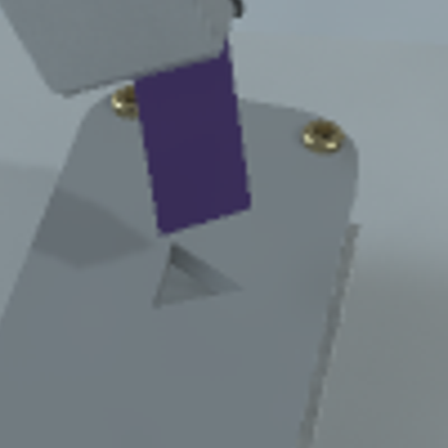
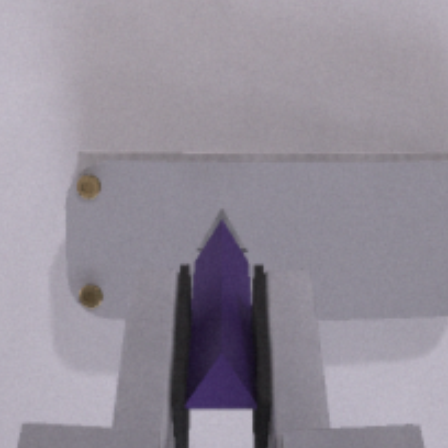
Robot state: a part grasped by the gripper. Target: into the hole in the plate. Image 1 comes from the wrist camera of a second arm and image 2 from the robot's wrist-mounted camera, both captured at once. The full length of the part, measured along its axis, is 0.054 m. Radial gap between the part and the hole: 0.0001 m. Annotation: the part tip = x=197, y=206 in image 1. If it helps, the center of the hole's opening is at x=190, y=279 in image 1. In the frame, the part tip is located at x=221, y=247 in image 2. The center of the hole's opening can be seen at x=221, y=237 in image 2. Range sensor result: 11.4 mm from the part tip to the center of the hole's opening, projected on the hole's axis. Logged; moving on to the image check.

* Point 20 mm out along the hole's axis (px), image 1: x=201, y=148
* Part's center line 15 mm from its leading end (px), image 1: x=181, y=101
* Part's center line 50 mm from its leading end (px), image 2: x=221, y=377
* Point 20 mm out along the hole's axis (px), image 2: x=221, y=256
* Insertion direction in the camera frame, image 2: [0.00, -0.01, 1.00]
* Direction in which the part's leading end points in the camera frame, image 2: [0.00, -0.19, 0.98]
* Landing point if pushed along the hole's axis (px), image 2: x=221, y=236
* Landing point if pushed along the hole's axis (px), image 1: x=191, y=279

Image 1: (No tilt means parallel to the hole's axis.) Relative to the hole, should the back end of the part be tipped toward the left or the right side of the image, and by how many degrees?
Toward the right side, 11 degrees

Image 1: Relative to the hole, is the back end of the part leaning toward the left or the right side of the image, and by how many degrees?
Toward the left side, 11 degrees

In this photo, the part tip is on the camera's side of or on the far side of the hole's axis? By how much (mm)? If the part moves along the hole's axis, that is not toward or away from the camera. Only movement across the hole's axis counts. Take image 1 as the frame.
0.0 mm

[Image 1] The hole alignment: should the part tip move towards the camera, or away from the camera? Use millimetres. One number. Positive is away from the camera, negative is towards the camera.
0.0

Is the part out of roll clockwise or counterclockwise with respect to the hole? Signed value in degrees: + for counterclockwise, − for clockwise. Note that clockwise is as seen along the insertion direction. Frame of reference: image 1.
0
